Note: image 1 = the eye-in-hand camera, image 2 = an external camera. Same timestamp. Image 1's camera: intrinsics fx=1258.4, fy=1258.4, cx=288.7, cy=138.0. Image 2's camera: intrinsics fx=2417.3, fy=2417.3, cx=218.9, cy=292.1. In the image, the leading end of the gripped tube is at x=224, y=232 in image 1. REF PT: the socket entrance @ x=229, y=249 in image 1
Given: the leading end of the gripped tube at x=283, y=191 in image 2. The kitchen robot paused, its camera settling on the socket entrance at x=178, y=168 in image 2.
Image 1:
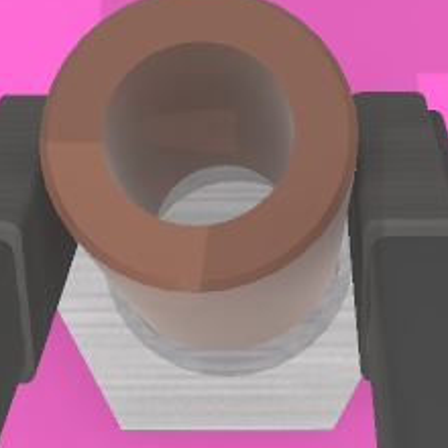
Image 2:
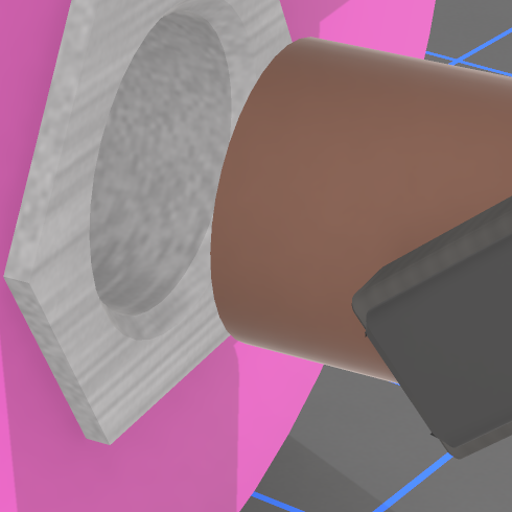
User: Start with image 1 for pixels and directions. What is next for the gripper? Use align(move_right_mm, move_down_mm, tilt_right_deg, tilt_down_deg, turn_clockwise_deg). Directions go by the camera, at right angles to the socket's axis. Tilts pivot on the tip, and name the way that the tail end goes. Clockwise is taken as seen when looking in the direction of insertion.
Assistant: align(0.0, -0.1, 0, 0, 0)
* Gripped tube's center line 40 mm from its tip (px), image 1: x=202, y=149
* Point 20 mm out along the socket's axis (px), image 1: x=220, y=218
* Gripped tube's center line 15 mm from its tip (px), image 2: x=425, y=224
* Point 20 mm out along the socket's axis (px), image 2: x=362, y=210
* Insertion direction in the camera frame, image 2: [-0.89, -0.22, 0.40]
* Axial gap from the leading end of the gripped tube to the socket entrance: 11.6 mm
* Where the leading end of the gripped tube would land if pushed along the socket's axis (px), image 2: x=178, y=167
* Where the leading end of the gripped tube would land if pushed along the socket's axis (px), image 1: x=229, y=249
